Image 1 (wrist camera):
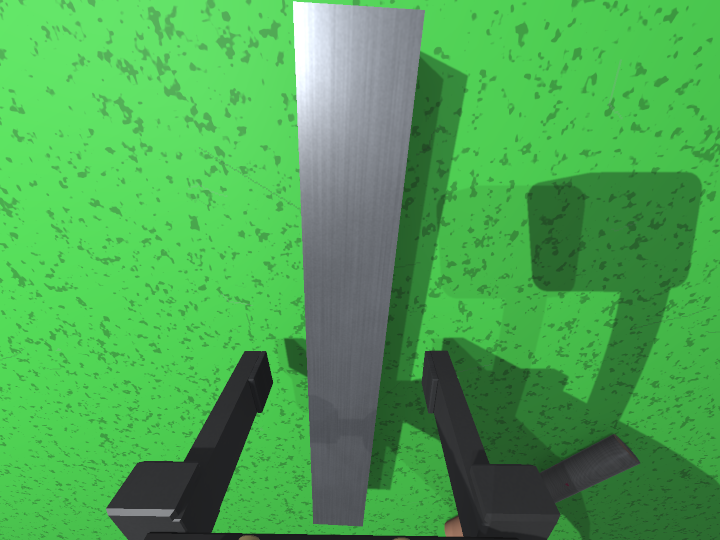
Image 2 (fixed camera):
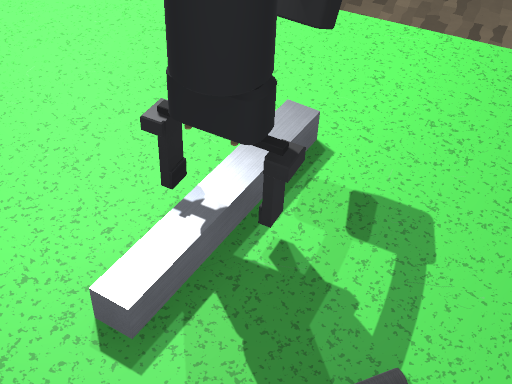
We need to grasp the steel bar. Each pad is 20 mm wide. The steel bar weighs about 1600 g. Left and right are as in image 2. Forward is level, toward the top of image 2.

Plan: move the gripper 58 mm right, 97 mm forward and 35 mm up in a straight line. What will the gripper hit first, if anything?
Nothing
